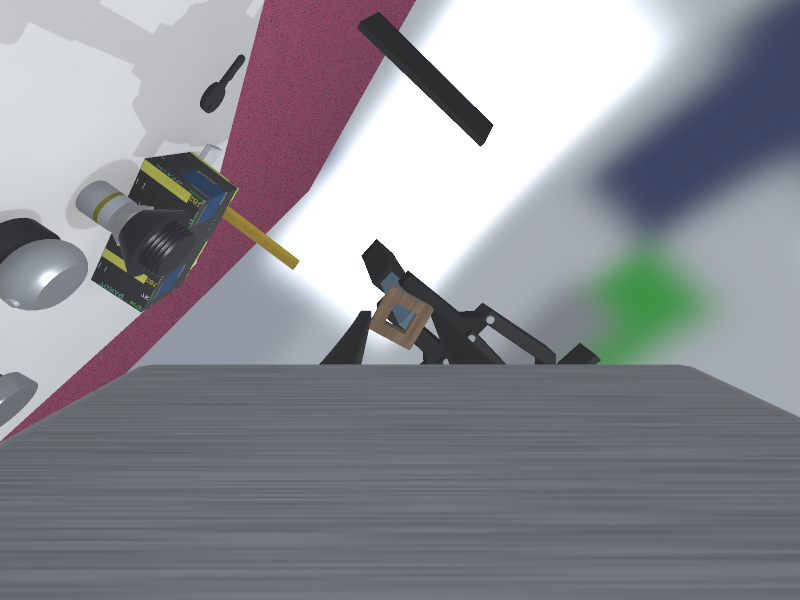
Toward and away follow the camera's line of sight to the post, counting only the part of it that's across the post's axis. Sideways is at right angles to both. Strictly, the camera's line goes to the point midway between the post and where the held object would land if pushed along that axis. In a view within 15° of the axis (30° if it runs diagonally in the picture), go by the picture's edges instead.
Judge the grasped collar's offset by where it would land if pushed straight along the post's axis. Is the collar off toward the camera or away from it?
toward
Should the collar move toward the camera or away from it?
away
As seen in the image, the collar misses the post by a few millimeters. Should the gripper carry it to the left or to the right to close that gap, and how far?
To the right, 3.8 mm
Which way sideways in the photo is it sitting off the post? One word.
left
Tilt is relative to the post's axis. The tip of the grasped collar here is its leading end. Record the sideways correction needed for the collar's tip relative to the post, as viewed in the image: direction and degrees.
Left, 4.3°
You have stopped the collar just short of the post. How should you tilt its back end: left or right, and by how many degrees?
Right, 4.3°
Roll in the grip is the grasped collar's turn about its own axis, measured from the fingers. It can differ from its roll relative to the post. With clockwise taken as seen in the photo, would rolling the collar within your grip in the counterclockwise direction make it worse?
No
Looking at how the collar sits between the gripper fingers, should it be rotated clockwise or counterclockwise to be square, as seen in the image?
Counterclockwise
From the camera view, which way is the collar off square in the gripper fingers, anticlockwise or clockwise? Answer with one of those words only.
clockwise
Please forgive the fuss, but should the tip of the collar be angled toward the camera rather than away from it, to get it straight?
Yes
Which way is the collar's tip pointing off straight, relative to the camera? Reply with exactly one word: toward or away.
away
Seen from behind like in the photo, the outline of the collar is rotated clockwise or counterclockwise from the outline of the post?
counterclockwise
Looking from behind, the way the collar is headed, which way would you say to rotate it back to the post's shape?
Clockwise.
